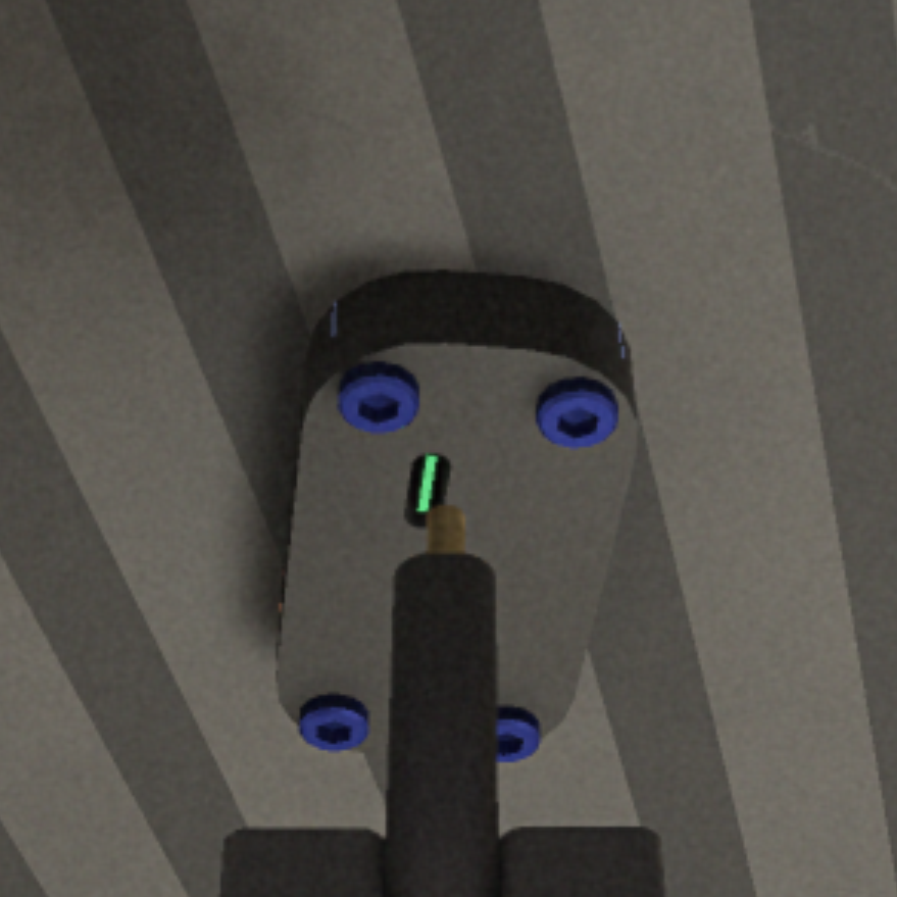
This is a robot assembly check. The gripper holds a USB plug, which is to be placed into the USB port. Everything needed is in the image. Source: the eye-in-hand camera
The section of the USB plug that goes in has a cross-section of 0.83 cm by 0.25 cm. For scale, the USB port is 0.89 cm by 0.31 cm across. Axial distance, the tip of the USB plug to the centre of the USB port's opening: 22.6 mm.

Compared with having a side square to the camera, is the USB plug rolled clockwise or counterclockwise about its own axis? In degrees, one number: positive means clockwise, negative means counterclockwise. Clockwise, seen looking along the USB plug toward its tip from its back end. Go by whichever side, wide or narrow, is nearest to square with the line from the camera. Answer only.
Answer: -1
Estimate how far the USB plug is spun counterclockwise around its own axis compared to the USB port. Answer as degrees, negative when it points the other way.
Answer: +7
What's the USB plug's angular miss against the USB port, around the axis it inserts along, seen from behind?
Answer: 7 degrees counterclockwise
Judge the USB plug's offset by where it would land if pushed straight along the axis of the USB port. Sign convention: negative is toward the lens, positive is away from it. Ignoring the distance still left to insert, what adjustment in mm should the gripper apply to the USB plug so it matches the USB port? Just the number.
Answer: 19.5
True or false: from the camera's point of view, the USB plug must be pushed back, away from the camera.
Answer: True
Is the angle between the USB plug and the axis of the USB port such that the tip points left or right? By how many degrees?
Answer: Right, 1 degree
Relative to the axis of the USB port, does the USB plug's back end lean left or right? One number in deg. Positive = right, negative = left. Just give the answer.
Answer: -1
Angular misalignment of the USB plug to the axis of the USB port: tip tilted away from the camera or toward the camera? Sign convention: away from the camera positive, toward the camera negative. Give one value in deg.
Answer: +1
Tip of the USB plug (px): [446, 544]
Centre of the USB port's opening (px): [427, 491]
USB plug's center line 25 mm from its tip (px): [442, 861]
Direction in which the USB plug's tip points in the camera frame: [0.03, -0.68, 0.73]
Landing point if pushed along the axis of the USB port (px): [442, 313]
